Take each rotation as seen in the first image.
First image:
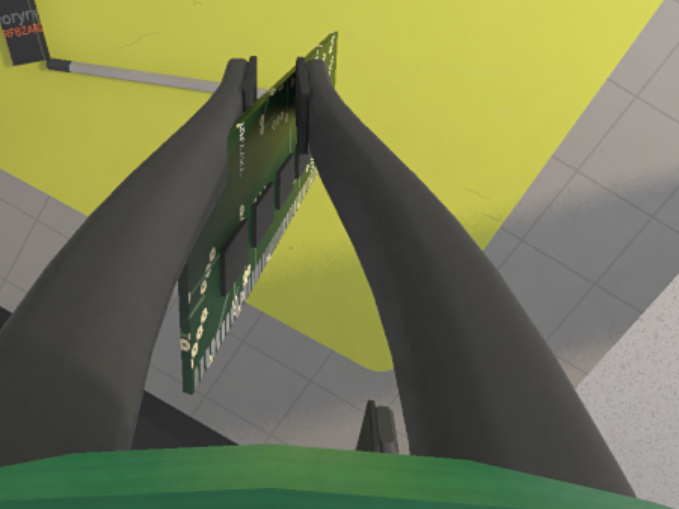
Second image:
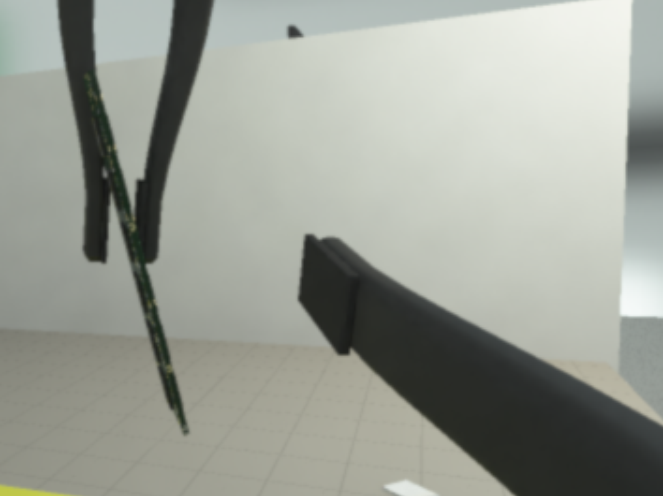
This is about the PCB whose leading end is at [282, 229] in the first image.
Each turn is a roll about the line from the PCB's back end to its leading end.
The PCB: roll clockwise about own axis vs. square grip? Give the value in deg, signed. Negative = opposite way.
18
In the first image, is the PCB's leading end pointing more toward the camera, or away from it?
Away
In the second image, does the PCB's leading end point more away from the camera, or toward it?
Toward
